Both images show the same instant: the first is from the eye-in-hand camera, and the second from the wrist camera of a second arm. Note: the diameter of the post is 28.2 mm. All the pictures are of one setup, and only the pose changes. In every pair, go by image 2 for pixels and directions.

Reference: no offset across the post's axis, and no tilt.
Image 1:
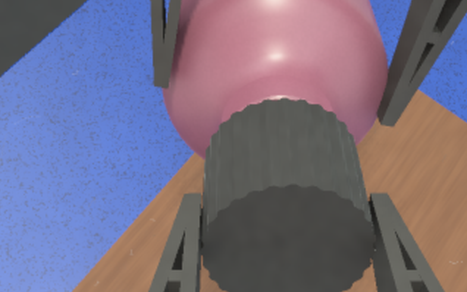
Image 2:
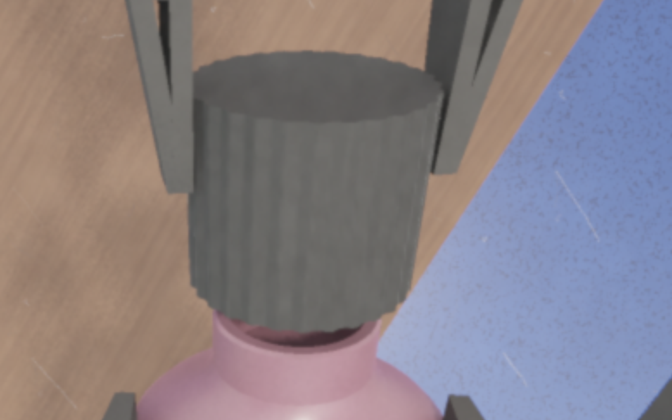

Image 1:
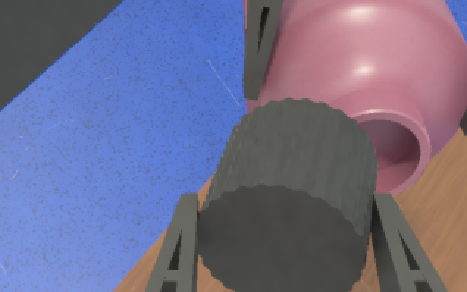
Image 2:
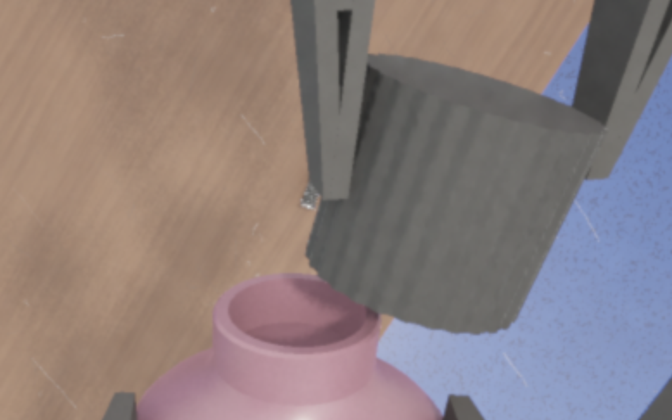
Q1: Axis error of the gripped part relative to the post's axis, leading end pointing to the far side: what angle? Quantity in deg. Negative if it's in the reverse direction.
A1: -6.0

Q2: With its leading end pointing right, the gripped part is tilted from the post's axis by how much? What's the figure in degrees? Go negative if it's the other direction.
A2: -11.9

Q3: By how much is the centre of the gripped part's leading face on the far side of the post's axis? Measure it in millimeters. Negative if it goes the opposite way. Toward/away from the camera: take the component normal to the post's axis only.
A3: 4
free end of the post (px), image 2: (296, 310)
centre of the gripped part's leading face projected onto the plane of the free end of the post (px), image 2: (405, 309)
